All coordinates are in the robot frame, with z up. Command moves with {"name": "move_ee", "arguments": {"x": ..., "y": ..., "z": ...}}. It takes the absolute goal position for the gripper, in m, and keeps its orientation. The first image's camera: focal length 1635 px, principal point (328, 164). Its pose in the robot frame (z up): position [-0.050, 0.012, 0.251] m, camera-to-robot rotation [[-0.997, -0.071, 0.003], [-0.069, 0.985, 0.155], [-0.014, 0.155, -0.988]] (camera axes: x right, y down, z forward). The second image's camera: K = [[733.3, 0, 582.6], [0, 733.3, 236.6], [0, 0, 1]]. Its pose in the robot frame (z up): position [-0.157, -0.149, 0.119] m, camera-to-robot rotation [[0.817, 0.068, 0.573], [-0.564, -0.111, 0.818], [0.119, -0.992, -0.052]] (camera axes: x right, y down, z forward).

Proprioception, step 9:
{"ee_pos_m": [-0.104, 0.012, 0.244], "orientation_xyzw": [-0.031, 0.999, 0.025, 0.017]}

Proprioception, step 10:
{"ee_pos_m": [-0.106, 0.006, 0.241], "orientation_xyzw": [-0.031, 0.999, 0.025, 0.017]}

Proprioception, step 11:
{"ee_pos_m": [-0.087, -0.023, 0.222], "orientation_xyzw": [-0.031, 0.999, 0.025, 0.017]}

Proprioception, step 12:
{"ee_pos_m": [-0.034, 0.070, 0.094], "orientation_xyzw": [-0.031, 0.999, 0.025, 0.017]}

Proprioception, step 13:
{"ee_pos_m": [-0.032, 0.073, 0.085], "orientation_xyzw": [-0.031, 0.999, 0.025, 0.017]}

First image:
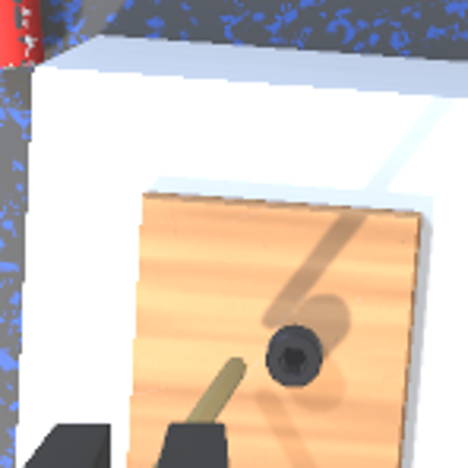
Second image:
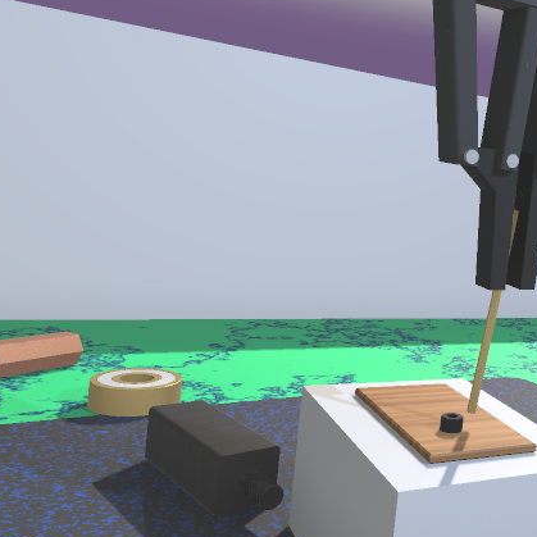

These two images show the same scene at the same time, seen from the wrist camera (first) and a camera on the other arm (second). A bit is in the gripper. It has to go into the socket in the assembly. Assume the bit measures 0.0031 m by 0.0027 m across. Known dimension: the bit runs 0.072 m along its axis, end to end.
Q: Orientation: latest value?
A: [-0.031, 0.999, 0.025, 0.017]

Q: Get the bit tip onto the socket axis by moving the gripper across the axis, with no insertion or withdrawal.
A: {"name": "move_ee", "arguments": {"x": -0.040, "y": 0.072, "z": 0.085}}

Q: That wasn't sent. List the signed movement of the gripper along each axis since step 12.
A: [0.002, 0.003, -0.009]
